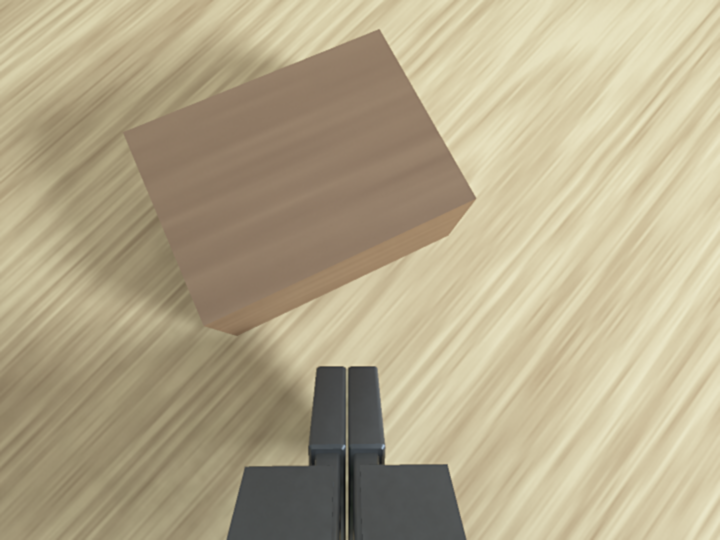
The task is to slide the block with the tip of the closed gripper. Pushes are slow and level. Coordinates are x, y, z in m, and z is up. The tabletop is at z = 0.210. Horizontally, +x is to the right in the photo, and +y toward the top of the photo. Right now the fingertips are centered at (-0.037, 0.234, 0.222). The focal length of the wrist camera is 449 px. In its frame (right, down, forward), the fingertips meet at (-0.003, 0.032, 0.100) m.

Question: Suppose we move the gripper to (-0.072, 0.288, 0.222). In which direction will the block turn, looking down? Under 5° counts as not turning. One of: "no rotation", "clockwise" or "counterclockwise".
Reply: clockwise
